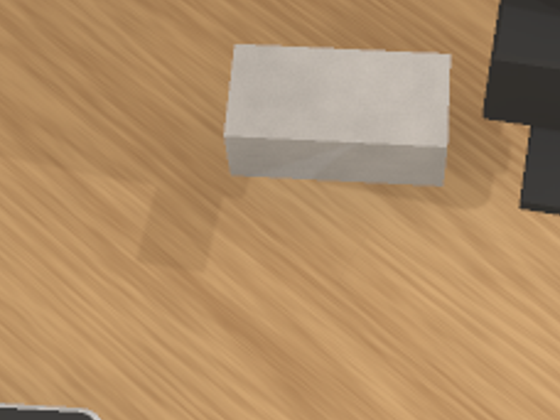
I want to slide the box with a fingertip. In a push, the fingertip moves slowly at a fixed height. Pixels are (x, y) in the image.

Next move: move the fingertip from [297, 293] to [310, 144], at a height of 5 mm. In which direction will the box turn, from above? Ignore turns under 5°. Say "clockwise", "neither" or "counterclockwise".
clockwise

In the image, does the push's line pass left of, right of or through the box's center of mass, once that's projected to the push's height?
Left of it

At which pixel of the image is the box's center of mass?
[339, 115]

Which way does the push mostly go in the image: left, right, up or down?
up
